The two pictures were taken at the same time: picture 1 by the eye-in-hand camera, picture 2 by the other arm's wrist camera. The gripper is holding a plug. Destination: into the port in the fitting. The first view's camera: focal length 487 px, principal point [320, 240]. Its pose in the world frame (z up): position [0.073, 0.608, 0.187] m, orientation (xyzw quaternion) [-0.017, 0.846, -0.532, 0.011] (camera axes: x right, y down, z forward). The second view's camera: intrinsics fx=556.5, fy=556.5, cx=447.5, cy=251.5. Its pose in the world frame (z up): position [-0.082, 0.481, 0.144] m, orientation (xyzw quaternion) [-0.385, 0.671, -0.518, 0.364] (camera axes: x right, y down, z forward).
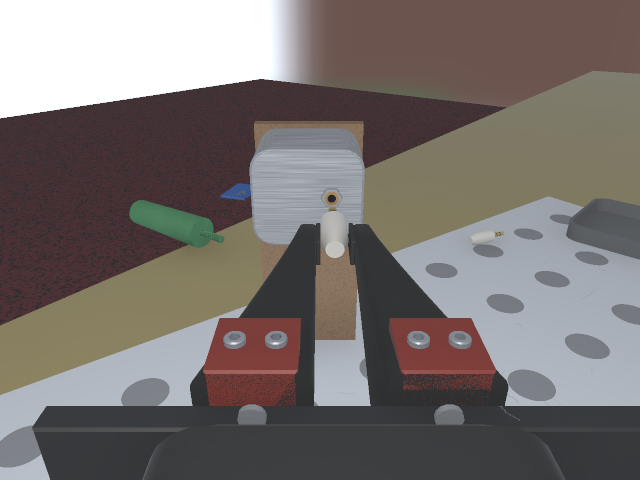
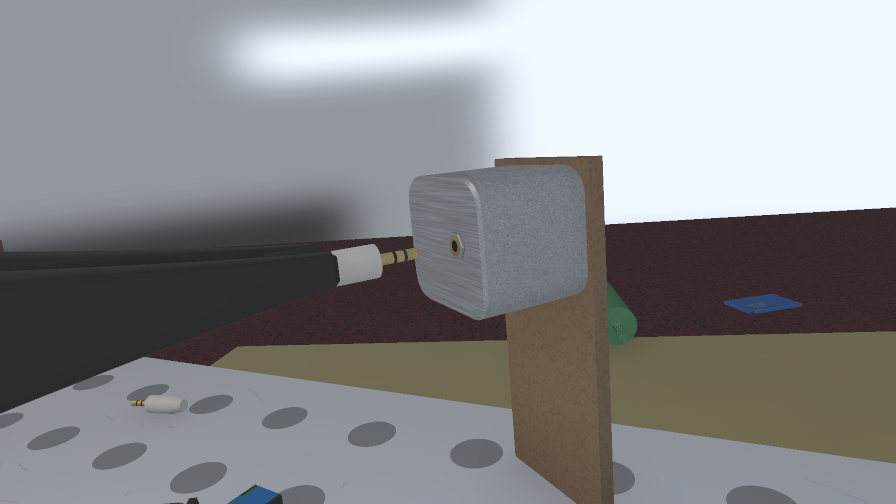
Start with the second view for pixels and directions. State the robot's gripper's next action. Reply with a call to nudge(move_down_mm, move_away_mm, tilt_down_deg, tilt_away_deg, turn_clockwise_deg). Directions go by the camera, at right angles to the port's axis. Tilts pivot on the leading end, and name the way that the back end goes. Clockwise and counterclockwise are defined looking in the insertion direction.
nudge(0.1, 0.1, 0, 0, 0)
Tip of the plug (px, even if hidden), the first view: [332, 209]
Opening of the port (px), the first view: [331, 198]
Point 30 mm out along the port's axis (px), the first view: [333, 226]
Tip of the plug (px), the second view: [417, 252]
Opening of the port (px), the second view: [454, 246]
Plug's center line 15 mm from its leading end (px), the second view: [372, 261]
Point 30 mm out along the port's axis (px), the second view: [367, 262]
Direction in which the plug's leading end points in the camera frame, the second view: [0.88, -0.17, 0.45]
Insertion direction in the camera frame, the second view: [0.88, -0.17, 0.45]
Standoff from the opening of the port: 13 mm
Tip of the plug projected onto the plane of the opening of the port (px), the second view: [454, 245]
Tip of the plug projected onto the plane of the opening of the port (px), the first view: [331, 198]

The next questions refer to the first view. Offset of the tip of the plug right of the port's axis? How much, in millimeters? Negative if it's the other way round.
0
